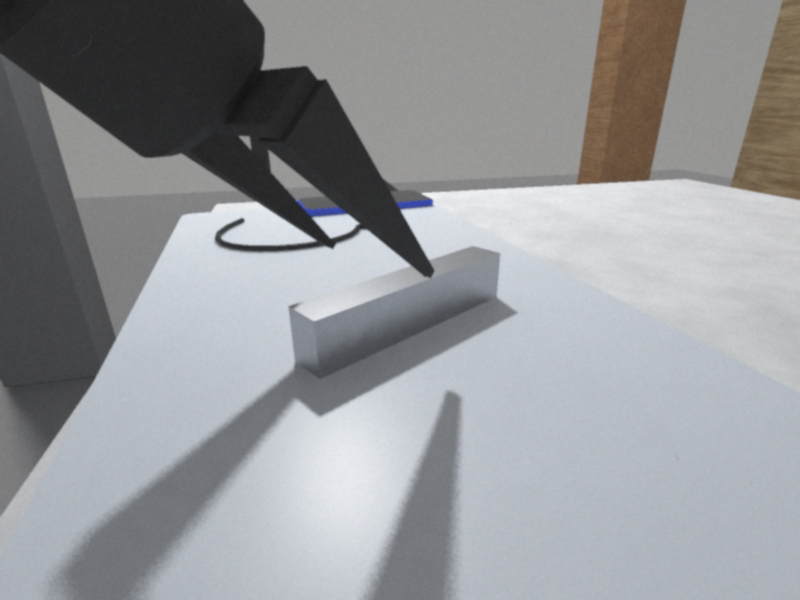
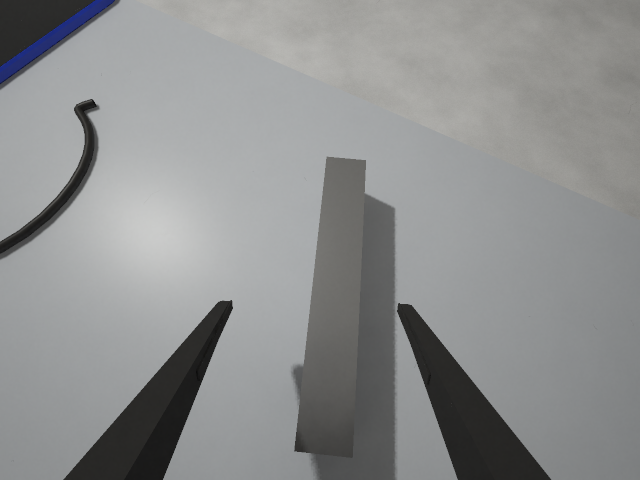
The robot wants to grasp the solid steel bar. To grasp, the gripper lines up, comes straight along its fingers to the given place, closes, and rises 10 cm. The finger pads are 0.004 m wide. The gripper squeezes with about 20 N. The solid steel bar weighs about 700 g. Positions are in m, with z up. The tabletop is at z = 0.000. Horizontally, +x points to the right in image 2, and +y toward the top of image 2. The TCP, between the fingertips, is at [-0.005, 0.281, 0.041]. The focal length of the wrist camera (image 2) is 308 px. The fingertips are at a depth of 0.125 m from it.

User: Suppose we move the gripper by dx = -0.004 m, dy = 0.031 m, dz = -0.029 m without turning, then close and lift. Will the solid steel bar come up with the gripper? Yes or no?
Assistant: Yes

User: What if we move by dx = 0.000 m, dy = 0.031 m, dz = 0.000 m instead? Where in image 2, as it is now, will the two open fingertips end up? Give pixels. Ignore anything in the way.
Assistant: [240, 235] and [390, 238]

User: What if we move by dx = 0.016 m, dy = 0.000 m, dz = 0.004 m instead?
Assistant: [271, 302] and [440, 305]
